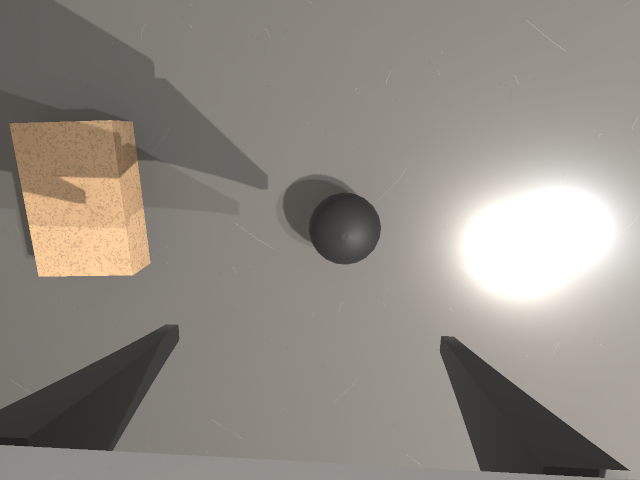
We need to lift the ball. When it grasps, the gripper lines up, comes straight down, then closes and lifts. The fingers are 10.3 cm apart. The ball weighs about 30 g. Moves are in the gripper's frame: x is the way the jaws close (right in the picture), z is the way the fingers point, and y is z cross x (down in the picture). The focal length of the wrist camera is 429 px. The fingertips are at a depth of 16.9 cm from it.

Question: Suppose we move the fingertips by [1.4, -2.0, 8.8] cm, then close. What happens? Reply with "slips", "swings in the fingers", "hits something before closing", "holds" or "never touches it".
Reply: never touches it

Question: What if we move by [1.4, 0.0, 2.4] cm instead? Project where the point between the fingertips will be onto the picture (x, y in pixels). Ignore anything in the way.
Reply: [342, 314]

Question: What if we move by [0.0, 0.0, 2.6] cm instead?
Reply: [312, 311]
